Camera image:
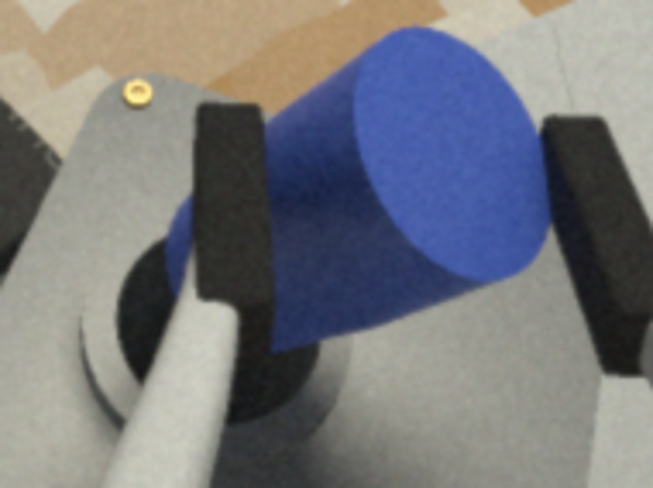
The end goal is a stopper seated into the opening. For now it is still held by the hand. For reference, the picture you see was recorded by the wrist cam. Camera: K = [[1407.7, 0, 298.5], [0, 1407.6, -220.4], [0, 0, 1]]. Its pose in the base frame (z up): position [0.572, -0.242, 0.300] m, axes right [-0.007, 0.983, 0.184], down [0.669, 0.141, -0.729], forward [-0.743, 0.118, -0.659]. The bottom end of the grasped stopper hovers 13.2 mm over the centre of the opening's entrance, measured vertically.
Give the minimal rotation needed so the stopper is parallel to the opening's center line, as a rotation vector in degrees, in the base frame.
[26, -6, 0]
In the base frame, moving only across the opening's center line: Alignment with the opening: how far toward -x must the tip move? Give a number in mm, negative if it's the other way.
0.0
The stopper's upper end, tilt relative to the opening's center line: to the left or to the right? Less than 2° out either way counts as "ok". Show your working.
Tip at [237, 266]
30 mm back along its center line: [396, 180]
If it were straight, that would be at [281, 125]
The difference has a component of 127.2 px to the right
At about 9.38 px/mm, that's 127.2 / 9.38 = 13.6 mm
Its upper end leans asin(13.6 / 30) = 27° that way, so its tip points to the left
=> right
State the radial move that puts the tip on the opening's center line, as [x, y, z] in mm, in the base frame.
[0.0, -0.2, 0.0]
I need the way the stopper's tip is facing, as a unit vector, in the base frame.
[-0.10, -0.44, -0.89]
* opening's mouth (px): [220, 318]
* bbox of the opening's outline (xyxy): [115, 223, 321, 424]
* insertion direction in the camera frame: [-0.18, 0.73, 0.66]
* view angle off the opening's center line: 28°
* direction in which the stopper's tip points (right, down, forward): [-0.60, 0.52, 0.61]
